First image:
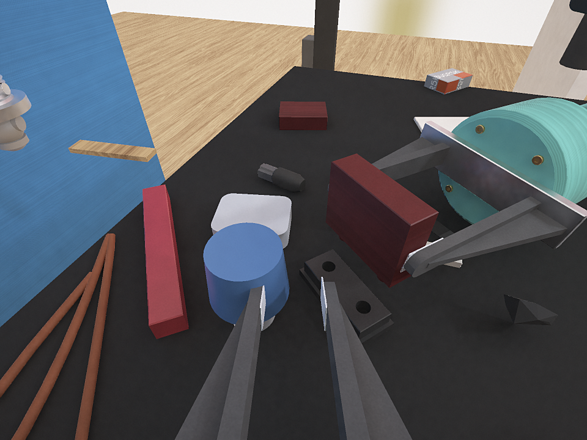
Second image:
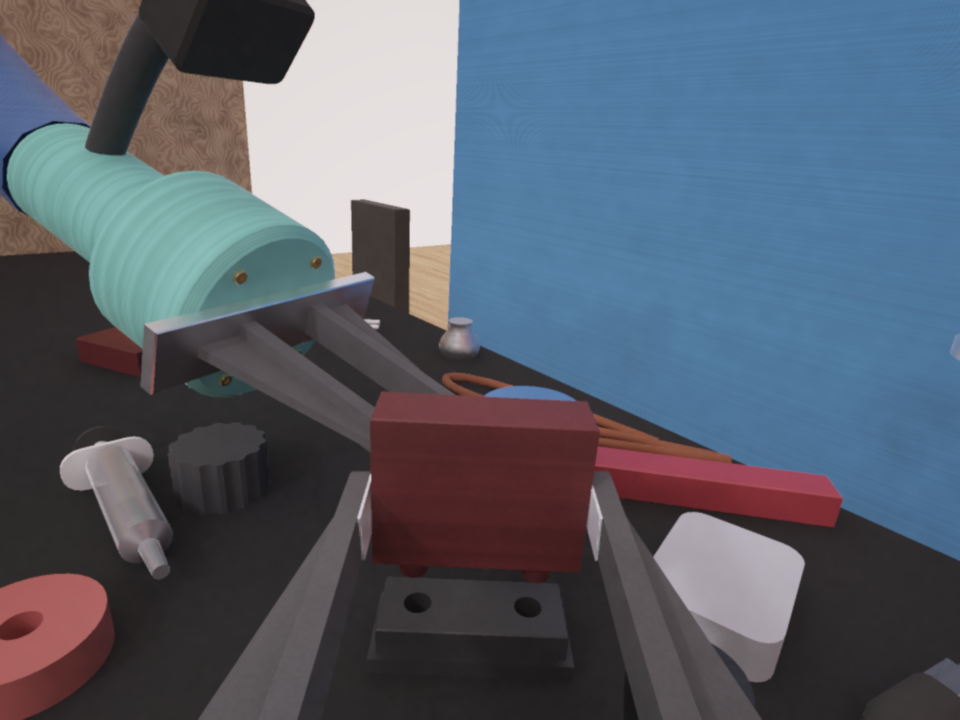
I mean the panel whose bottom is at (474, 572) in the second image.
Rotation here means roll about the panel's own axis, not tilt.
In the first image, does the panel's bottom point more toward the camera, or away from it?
away
